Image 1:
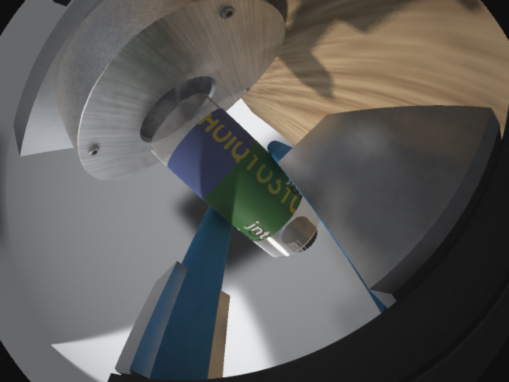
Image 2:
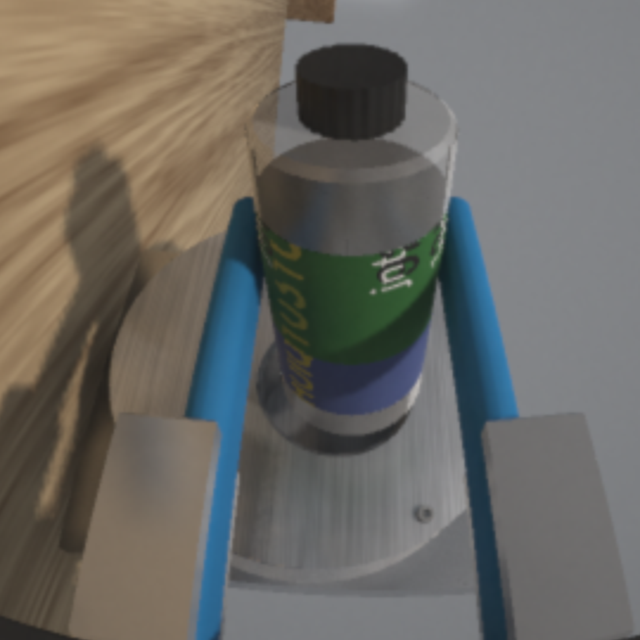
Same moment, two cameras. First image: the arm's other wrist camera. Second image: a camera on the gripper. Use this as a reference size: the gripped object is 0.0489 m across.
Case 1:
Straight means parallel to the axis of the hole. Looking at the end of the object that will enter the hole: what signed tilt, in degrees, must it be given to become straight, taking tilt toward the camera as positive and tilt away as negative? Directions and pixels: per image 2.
-3.5°
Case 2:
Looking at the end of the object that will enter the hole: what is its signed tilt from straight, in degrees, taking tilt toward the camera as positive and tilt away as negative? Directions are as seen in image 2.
3.5°
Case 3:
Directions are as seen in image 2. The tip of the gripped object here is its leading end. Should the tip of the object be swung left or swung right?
It should be swung left.
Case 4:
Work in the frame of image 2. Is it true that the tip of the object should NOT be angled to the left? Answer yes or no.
no
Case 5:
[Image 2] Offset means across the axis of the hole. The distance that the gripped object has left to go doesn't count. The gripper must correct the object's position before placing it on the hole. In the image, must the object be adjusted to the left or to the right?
To the left
